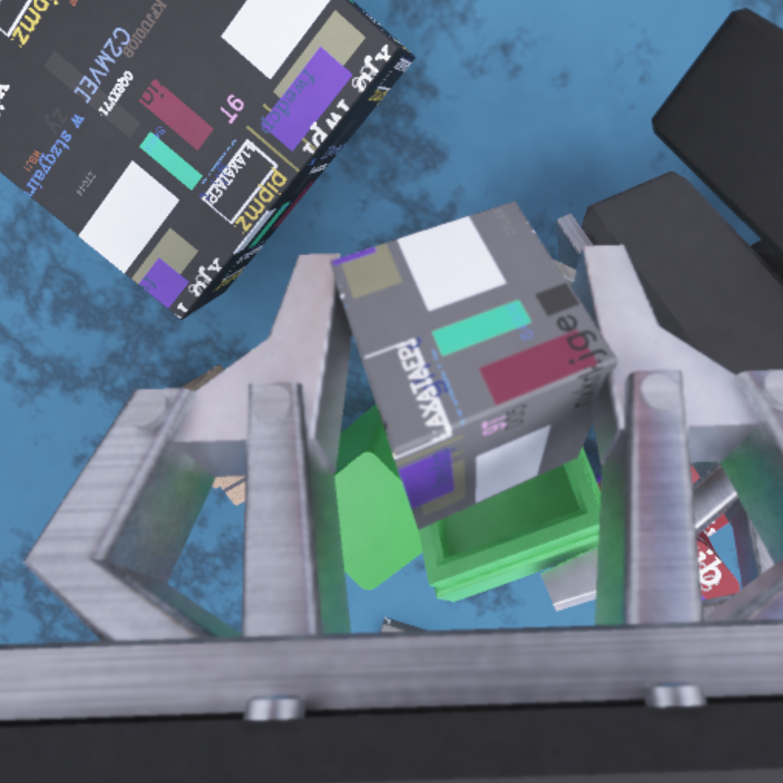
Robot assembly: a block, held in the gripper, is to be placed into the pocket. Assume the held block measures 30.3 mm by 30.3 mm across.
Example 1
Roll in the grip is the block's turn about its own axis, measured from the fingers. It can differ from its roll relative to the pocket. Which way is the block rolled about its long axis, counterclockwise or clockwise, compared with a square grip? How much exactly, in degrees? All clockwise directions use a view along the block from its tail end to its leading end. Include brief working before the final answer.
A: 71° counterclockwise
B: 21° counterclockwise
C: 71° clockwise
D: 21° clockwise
Across its leading end, its midline runs from [392, 445] to [536, 386]
Square in the fingers, that would run from [389, 417] to [544, 412]
So it's rolled about 21° counterclockwise
Answer: B
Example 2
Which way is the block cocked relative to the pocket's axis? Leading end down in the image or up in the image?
Down
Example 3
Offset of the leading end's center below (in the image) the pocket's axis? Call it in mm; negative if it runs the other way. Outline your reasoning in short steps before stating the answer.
Leading end at [466, 414], pocket at [489, 460]
Gap along the axis ≈ 34.1 mm
Pushed straight in, it lands at [504, 460]
Its miss has a component of 1.4 px down in the image
Scale that way ≈ 4.42 px/mm
Offset = 1.4 / 4.42 = 0.3 mm
Answer: 0.3
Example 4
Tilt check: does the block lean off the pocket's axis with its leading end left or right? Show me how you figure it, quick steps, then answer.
Leading end at [466, 414]
30 mm back along its center line: [464, 335]
If it were straight, that would be at [413, 350]
The difference has a component of 49.2 px right
At about 6.5 px/mm, that's 49.2 / 6.5 = 7.6 mm
Its tail end leans asin(7.6 / 30) = 15° that way, so its leading end points left
Answer: Left
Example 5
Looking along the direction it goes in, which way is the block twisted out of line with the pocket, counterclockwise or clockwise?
It's twisted 8° counterclockwise out of line.
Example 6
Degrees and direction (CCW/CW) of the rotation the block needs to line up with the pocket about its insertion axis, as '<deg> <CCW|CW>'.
8 CW
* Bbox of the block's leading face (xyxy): [369, 325, 573, 526]
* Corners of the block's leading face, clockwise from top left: [369, 376], [504, 325], [573, 457], [419, 526]
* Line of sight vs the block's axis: 22°
